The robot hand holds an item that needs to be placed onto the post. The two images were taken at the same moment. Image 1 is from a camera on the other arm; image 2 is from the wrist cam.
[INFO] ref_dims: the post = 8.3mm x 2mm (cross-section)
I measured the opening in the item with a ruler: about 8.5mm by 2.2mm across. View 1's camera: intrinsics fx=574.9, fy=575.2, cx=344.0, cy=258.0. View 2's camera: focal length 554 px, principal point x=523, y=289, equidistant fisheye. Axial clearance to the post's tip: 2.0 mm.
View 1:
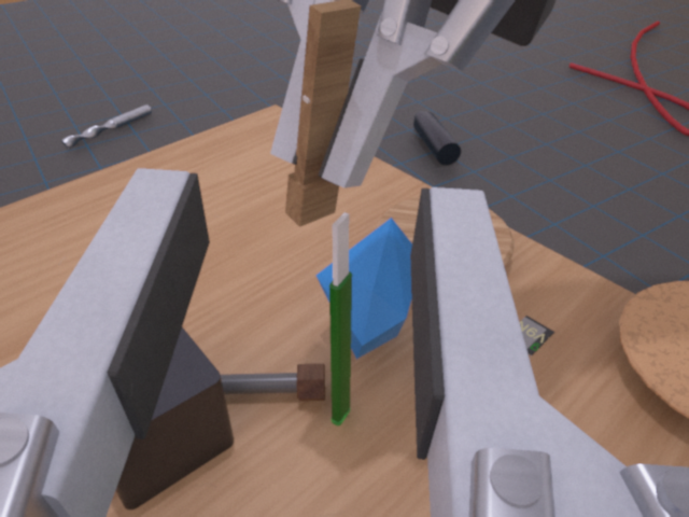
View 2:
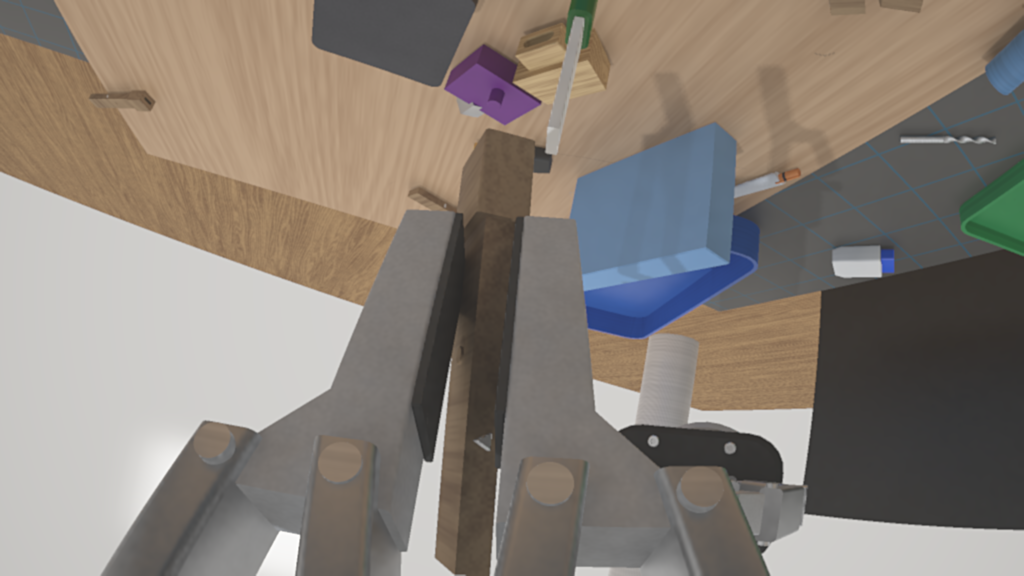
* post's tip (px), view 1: x=340, y=219
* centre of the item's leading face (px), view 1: x=310, y=212
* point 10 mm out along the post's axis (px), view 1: x=340, y=194
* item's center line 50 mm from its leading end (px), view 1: x=327, y=72
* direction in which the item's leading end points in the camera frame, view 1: [-0.13, 0.72, 0.69]
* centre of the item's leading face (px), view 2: x=497, y=154
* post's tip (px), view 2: x=552, y=141
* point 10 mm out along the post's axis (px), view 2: x=540, y=192
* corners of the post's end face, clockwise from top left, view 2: x=547, y=126, x=559, y=128, x=556, y=155, x=545, y=152
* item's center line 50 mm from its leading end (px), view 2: x=469, y=449
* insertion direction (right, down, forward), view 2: [0.21, -0.93, 0.29]
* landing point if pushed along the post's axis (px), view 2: x=499, y=144
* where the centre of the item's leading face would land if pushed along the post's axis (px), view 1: x=310, y=217
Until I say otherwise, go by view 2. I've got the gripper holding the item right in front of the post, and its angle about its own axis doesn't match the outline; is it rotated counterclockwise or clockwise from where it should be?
It's rotated 21° clockwise from where it should be.
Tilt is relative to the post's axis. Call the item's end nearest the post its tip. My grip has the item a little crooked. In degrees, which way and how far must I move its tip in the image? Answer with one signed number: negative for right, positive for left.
-8°
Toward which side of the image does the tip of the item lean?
Left
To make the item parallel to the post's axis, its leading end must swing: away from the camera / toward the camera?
toward
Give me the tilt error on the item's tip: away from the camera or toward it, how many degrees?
Away from the camera, 2°
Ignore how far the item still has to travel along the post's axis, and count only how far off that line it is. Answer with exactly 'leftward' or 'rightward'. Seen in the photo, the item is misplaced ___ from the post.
leftward
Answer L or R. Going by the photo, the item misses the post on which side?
L
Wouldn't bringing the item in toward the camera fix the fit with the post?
Yes
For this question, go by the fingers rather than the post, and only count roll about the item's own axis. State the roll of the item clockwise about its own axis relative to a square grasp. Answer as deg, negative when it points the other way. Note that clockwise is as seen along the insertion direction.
21
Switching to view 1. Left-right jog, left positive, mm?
-10 mm
